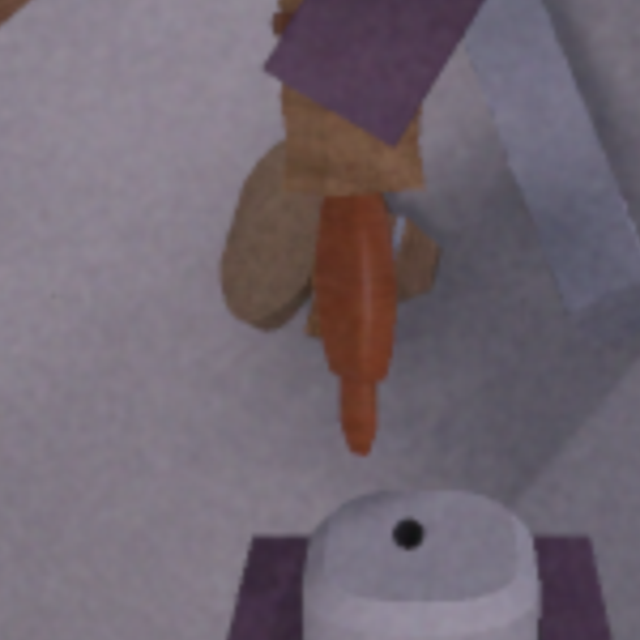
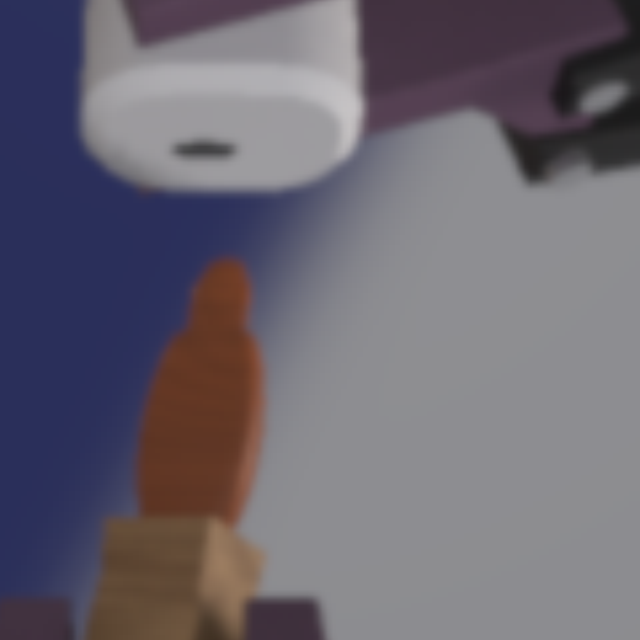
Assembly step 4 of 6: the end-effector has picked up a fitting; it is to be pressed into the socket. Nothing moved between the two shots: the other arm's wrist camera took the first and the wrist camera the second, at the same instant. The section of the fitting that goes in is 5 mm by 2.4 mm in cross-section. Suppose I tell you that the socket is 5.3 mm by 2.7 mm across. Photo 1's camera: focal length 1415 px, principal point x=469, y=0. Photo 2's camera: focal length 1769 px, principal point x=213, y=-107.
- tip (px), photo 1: x=359, y=451
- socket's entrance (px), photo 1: x=408, y=533
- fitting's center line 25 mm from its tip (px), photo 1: x=351, y=136
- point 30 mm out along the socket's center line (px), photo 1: x=413, y=171
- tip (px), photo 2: x=226, y=263
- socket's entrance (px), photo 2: x=204, y=150
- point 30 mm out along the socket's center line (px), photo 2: x=206, y=540
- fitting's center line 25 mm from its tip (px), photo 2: x=176, y=597
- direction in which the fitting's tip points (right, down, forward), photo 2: [0.14, -0.81, 0.56]
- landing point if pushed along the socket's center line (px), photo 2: x=225, y=174
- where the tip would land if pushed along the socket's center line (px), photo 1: x=358, y=543
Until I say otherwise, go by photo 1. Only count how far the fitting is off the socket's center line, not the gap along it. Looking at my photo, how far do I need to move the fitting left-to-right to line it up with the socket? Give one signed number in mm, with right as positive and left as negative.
+4 mm
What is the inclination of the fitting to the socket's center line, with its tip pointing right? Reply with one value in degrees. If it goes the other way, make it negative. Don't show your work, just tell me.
2
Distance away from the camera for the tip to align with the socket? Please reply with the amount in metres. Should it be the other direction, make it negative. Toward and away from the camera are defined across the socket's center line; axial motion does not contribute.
0.002
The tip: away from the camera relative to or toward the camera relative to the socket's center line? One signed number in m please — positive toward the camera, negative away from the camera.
0.002
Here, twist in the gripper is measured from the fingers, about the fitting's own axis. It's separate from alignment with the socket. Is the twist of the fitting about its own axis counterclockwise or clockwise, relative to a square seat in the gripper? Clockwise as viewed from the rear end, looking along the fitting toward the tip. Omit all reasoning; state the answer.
counterclockwise
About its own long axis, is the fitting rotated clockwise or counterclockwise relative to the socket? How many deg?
counterclockwise, 29°
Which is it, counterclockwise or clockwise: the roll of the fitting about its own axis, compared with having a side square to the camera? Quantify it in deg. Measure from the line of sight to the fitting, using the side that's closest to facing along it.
Unclear from this view: probably between 16° counterclockwise and 48° counterclockwise. A closer look or another angle would help.
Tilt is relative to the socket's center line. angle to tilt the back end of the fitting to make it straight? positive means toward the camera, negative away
+9°
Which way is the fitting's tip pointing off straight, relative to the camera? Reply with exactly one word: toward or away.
toward
